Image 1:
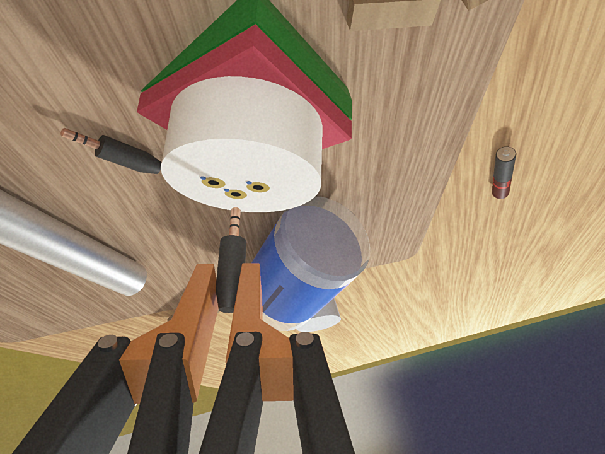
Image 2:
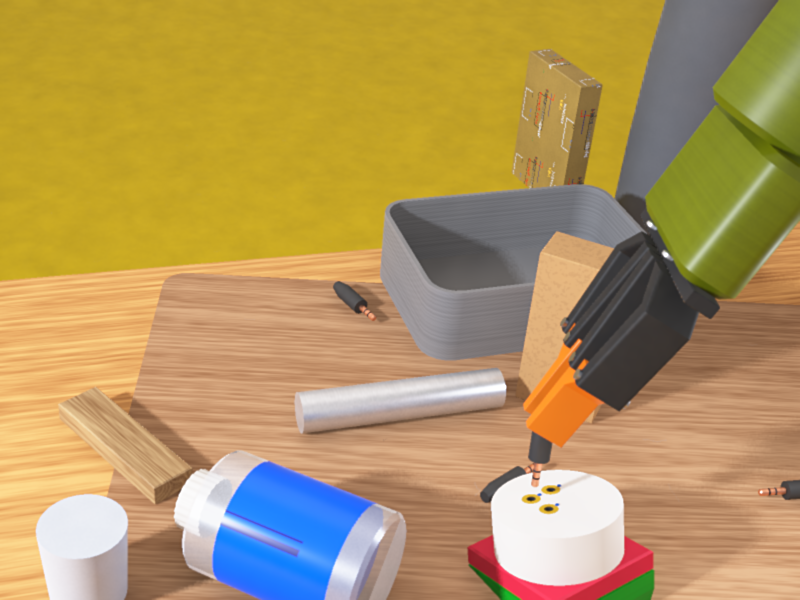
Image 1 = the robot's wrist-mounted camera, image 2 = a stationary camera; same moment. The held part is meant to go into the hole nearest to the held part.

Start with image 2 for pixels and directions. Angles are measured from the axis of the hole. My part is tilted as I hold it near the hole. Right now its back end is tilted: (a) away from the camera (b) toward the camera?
b
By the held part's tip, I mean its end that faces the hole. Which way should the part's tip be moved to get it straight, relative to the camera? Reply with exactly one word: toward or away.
toward
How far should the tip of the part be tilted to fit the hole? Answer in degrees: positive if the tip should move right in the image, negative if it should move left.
+10°
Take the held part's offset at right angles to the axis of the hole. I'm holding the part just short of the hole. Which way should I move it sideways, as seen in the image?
Left.
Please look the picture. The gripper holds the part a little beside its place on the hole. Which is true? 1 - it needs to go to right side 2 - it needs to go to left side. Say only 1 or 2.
2
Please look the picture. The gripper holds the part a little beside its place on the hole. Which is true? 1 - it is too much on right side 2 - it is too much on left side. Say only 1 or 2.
1
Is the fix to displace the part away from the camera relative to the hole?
Yes
